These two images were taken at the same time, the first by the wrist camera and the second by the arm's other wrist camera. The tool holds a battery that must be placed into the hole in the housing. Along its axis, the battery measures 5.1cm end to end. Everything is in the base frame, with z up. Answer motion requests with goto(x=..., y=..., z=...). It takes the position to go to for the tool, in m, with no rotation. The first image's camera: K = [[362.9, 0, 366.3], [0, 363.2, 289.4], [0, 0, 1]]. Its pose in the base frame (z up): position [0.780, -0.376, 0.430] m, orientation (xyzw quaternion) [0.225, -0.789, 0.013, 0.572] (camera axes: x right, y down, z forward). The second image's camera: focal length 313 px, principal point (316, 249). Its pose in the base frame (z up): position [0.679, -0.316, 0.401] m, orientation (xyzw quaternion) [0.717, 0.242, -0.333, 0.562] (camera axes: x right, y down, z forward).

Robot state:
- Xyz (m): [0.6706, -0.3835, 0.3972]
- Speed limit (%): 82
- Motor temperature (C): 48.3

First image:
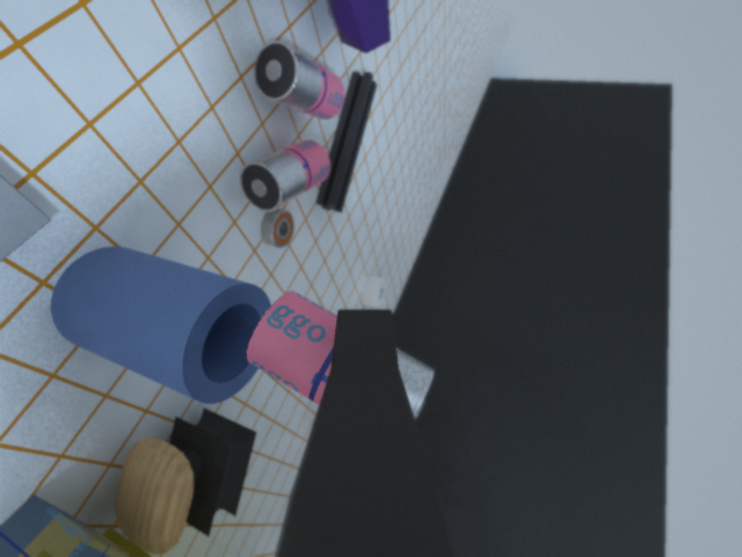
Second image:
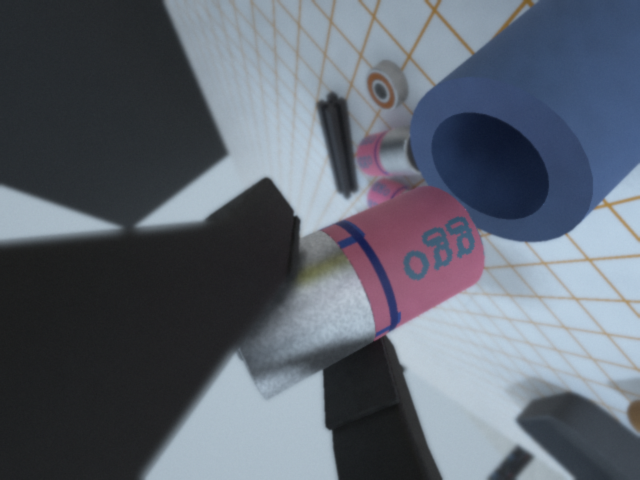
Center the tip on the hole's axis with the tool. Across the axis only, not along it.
goto(x=0.6660, y=-0.3747, z=0.3972)
